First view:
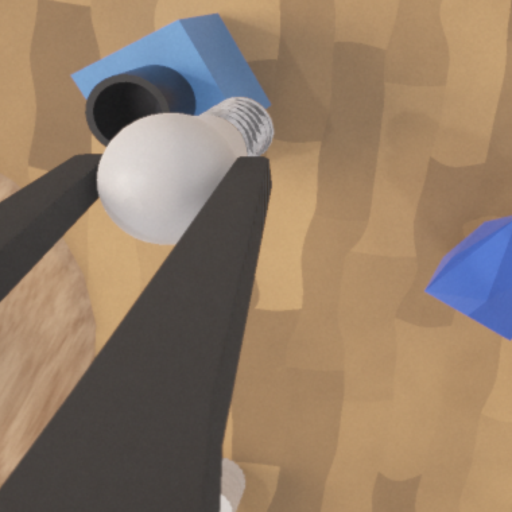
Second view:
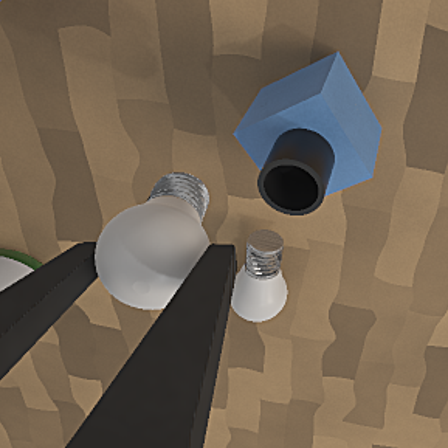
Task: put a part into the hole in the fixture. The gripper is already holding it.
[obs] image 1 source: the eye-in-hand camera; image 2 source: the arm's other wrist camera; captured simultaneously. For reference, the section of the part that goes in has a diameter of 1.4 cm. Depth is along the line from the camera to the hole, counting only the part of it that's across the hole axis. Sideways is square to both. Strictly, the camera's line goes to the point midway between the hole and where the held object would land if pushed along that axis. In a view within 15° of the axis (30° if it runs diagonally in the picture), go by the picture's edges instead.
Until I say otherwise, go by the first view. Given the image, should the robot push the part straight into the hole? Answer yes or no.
No. Tilt the part's back end 13° nearer to the camera, pivoting on its leading end. Shift the part 14.5 mm toward the top of the picture and 23.0 mm further from the camera. Then guide it straight in.
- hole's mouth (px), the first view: [127, 115]
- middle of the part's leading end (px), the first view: [244, 126]
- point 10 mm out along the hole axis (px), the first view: [107, 124]
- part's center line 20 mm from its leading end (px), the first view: [197, 160]
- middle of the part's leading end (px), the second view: [182, 194]
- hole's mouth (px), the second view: [291, 188]
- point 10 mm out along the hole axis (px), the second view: [282, 210]
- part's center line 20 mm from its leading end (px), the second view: [164, 234]
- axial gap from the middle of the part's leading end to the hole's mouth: 6.7 mm
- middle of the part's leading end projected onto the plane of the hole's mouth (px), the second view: [191, 180]
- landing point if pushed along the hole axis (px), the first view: [252, 120]
